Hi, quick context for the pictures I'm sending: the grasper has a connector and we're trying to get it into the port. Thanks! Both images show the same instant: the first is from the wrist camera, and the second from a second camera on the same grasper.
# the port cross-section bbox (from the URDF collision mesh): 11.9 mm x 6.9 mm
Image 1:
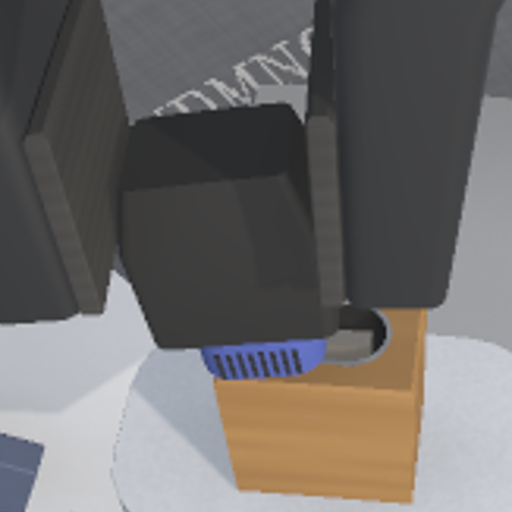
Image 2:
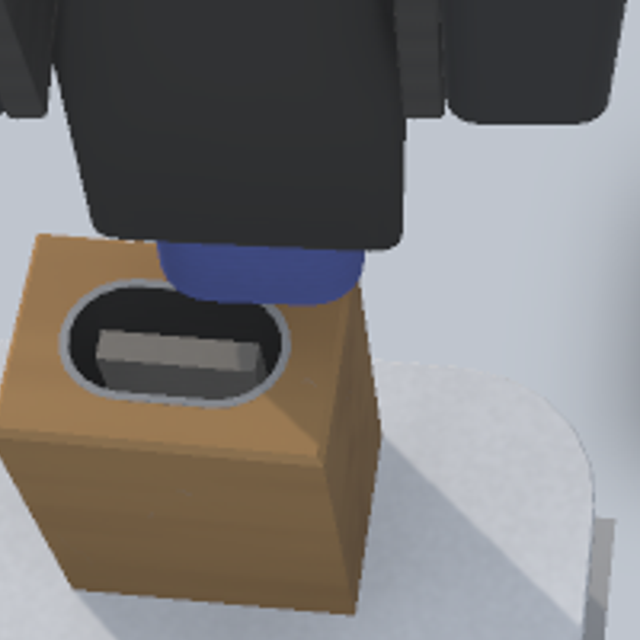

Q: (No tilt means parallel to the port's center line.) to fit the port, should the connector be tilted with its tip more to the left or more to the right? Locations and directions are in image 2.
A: right

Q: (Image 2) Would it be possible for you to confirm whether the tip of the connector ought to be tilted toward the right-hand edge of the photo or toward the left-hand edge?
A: It ought to be tilted toward the right-hand edge.

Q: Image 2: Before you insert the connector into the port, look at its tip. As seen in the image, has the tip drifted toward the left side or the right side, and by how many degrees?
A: The left side, 4.4 degrees

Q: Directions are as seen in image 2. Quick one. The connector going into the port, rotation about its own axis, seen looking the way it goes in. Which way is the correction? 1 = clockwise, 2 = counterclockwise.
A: 1

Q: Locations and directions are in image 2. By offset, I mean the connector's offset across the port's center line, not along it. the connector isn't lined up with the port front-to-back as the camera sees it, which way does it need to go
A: forward, toward the camera

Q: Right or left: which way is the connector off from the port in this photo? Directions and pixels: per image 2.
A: It's off to the right.

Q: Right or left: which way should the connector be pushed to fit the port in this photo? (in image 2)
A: It should be pushed to the left.
